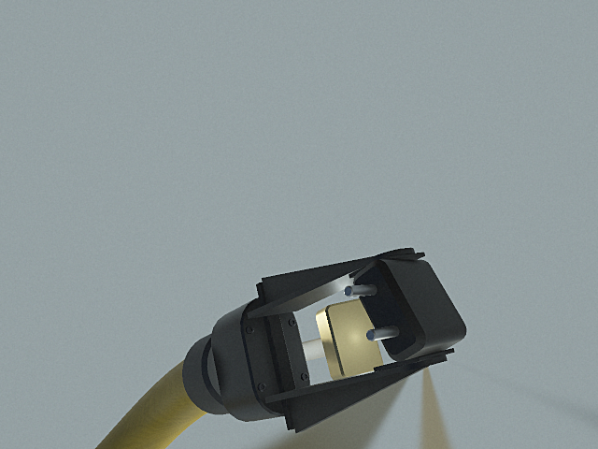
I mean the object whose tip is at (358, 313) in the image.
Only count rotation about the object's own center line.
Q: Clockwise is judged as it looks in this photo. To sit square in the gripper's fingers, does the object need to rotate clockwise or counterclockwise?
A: clockwise
